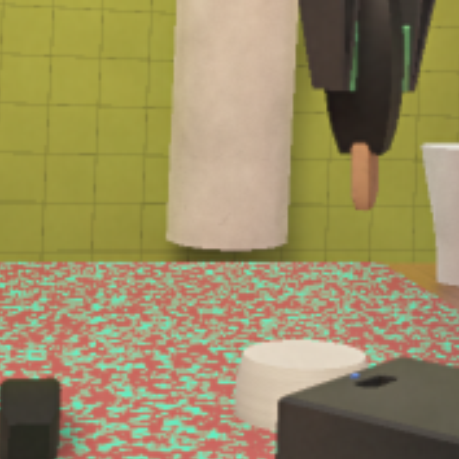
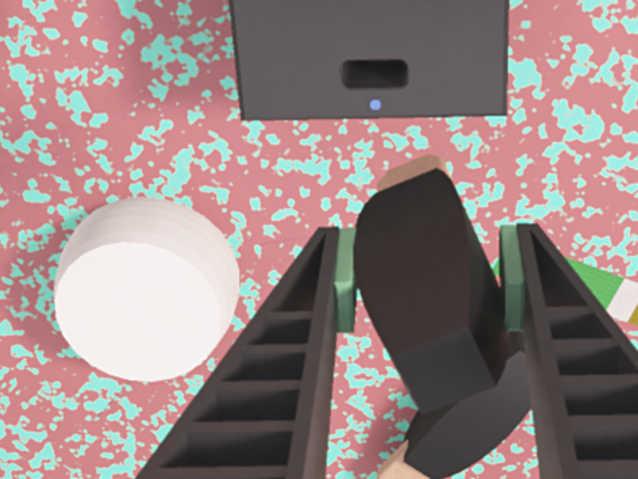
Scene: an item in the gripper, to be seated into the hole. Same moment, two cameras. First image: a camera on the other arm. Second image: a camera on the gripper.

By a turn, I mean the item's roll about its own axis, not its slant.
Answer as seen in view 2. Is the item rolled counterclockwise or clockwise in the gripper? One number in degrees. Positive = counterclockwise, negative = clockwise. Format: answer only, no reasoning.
21
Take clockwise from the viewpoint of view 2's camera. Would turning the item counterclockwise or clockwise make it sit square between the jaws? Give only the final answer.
Clockwise
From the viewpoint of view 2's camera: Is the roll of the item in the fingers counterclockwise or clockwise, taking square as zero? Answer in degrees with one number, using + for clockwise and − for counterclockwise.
-21
